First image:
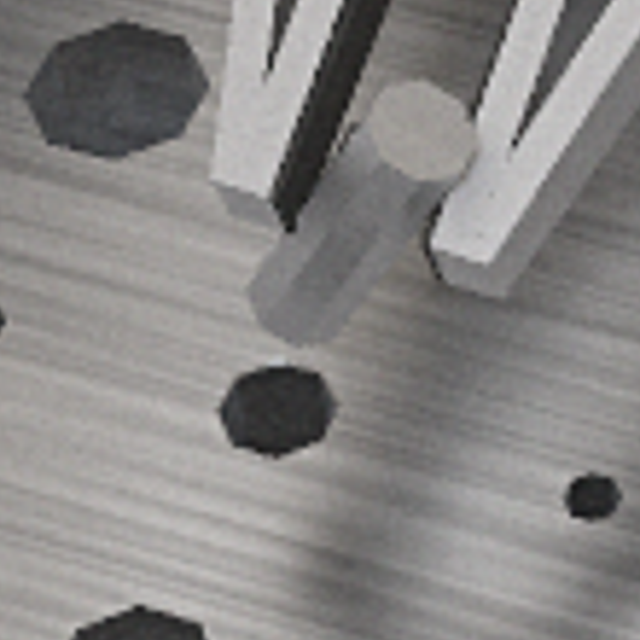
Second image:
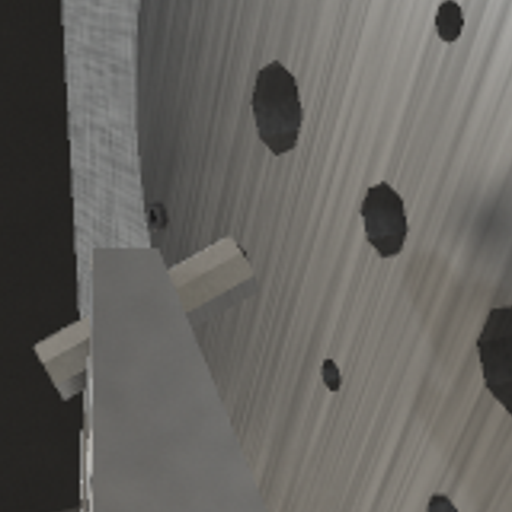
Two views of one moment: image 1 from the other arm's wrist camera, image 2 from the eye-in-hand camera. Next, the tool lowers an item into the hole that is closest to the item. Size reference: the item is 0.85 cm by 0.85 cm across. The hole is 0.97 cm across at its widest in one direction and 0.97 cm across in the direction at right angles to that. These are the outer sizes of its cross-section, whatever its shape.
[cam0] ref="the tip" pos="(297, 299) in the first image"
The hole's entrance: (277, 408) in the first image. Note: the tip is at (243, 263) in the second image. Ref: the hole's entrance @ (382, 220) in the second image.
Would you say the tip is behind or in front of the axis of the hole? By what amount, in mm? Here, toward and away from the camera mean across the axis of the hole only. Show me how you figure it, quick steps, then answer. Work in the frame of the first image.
The first image: tip at (297, 299), hole at (277, 408)
The second image: tip at (243, 263), hole at (382, 220)
Let g be the gap along the axis, d the offset away from the first image's camera, and s the offset to the right in the first image
s ≈ 3.2 mm
In the first image it looks 8.7 mm out along the axis: 0.61 g + 0.8 d - 0.01 s = 8.7
In the second image it looks 18.6 mm out along the axis: 0.82 g - 0.56 d + 0.11 s = 18.6
Solving: g = 19.5 mm, d = -4.0 mm
Answer: 4.0 mm in front
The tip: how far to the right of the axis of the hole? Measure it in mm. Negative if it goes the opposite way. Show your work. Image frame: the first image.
Tip at (297, 299), hole at (277, 408)
Gap along the axis ≈ 19.5 mm
Pushed straight in, it lands at (319, 438)
Its miss has a component of 36.1 px to the right
Scale that way ≈ 11.44 px/mm
Offset = 36.1 / 11.44 = 3.2 mm
Answer: 3.2
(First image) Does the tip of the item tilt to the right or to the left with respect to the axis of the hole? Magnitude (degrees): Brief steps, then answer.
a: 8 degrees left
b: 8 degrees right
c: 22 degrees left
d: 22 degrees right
Tip at (297, 299)
30 mm back along its center line: (421, 131)
If it were straight, that would be at (260, 59)
The difference has a component of 146.2 px to the right
At about 12.91 px/mm, that's 146.2 / 12.91 = 11.3 mm
Its rear end leans asin(11.3 / 30) = 22° that way, so its tip points to the left
Answer: c
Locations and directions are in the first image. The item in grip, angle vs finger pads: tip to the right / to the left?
Left
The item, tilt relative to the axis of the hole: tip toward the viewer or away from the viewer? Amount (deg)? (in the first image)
15 degrees away
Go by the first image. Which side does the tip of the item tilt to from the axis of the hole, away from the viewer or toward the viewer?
Away
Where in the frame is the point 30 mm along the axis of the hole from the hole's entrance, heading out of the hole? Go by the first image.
(241, 189)
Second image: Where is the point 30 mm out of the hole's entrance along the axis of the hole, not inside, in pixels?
(185, 257)
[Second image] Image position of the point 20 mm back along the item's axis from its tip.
(114, 336)
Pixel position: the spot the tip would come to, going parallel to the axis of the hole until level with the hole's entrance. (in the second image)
(366, 239)
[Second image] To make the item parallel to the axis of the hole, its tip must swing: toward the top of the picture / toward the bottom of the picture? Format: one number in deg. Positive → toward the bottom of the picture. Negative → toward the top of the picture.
19
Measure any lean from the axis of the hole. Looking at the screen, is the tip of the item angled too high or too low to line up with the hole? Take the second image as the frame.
Too high
